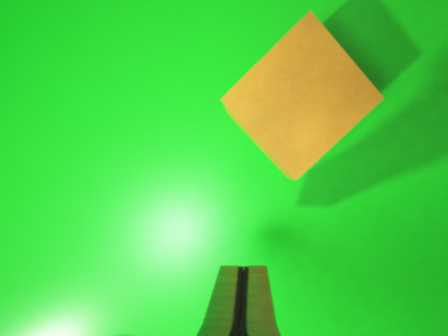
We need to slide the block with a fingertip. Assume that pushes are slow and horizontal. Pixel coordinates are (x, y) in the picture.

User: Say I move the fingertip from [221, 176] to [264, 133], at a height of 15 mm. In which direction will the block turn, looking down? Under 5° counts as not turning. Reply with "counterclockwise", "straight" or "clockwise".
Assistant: straight
